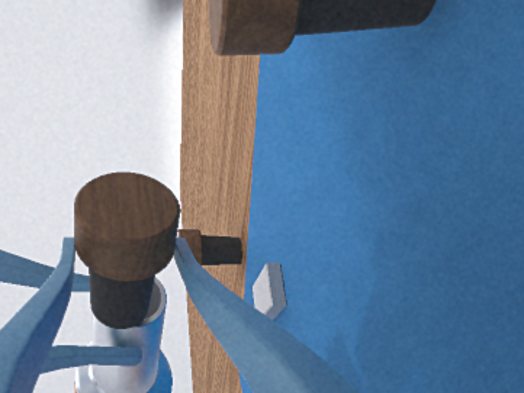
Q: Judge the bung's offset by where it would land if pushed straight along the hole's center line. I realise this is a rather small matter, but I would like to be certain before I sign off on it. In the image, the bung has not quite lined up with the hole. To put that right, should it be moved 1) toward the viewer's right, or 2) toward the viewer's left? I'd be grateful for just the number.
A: 1
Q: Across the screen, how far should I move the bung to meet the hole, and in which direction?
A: 3.4 mm to the right
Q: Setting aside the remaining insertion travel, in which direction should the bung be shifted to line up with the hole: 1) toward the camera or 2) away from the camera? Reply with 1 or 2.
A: 2
